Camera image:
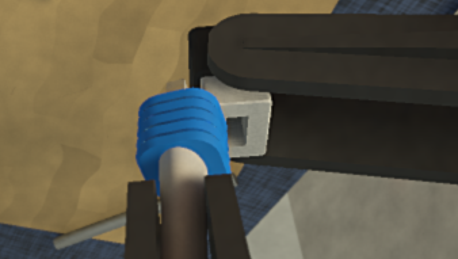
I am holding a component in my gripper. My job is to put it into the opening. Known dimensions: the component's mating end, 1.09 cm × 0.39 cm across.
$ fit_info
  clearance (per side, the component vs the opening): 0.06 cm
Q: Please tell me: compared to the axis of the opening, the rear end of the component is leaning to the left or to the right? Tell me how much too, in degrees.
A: Left, 3°

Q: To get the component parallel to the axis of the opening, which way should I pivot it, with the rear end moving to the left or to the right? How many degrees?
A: Right, 3°

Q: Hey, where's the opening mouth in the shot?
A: (236, 132)

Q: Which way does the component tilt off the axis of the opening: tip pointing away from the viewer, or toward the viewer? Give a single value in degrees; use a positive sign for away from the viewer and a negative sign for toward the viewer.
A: 11

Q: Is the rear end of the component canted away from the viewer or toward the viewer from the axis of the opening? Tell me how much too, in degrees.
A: Toward, 11°

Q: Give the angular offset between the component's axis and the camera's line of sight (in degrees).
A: 42°

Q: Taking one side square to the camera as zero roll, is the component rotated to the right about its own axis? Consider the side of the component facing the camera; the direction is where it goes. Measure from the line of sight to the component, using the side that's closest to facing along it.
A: No

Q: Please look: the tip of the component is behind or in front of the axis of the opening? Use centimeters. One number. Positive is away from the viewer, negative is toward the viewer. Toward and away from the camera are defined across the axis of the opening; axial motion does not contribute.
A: -1.80

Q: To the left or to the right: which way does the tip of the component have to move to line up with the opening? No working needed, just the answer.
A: Right

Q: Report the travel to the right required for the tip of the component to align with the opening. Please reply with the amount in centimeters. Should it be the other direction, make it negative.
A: 1.09

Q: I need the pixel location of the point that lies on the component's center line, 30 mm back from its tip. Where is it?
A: (183, 208)

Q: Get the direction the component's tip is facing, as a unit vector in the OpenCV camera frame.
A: [0.06, -0.61, 0.79]

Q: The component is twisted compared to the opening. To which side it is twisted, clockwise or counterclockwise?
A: Counterclockwise

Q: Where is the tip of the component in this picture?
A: (182, 97)

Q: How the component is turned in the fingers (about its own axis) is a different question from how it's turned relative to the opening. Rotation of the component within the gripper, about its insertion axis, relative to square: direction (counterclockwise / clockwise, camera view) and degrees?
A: counterclockwise, 13°

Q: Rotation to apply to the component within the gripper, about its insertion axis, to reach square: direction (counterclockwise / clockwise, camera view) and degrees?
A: clockwise, 13°

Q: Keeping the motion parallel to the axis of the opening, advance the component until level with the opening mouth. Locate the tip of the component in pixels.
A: (181, 91)

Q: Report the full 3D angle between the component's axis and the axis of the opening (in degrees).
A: 11°
